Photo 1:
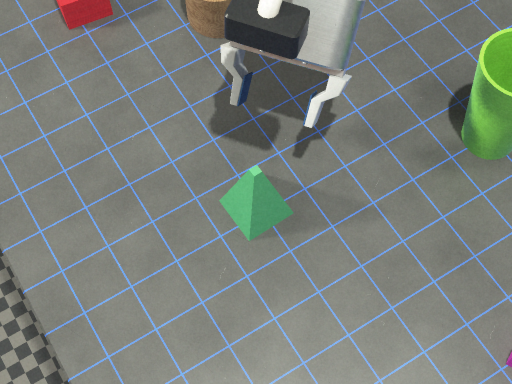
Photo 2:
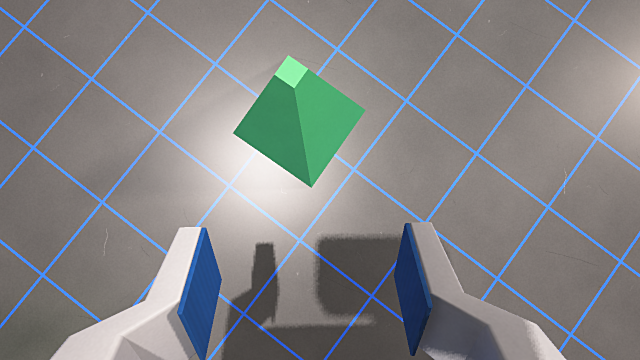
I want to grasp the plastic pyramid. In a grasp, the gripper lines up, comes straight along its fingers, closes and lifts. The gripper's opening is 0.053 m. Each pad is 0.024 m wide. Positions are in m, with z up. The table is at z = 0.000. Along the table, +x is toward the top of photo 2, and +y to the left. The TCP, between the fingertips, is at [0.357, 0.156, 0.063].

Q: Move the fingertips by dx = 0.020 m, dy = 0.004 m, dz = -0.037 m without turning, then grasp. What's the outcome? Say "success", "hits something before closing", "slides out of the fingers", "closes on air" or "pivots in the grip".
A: closes on air

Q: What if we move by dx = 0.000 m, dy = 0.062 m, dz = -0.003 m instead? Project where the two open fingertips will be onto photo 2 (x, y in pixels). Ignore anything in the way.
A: [4, 253] and [186, 249]

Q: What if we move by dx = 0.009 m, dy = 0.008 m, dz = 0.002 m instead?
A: [184, 223] and [371, 219]

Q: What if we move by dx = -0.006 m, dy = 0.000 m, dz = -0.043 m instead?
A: [243, 257] and [374, 254]

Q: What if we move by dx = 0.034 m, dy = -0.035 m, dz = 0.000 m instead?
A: [337, 137] and [515, 134]

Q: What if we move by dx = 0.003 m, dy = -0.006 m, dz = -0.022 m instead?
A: [249, 239] and [401, 236]

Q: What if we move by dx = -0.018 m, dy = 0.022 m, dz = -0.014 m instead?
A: [156, 307] and [322, 303]

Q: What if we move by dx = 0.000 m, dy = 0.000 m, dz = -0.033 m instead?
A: [238, 243] and [378, 240]

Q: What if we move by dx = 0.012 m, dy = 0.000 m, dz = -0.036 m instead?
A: [240, 211] and [376, 208]
